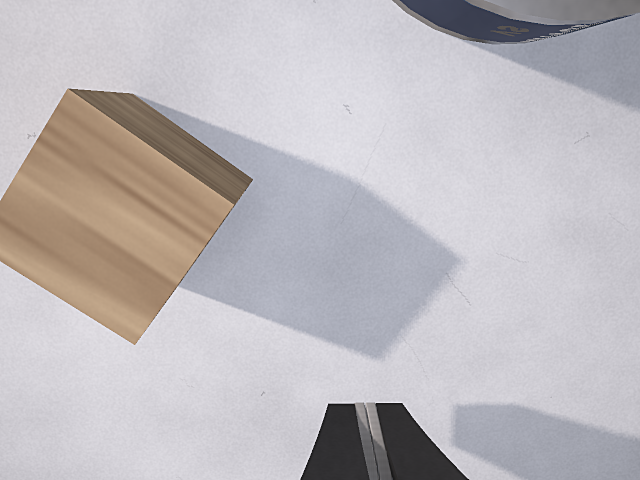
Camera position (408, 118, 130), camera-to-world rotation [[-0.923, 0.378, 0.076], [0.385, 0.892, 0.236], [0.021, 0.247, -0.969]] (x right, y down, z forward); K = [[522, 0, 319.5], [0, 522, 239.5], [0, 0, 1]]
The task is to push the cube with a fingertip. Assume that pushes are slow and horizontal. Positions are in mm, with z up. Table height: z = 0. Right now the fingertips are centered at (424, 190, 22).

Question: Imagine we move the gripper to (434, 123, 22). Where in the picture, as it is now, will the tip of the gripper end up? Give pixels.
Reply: (197, 178)

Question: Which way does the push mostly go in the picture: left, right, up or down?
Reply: up

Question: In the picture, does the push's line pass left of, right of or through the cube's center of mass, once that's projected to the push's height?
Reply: Right of it

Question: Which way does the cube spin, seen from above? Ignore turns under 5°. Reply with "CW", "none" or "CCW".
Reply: CCW

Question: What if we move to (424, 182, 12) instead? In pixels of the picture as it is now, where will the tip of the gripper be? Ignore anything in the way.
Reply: (347, 373)
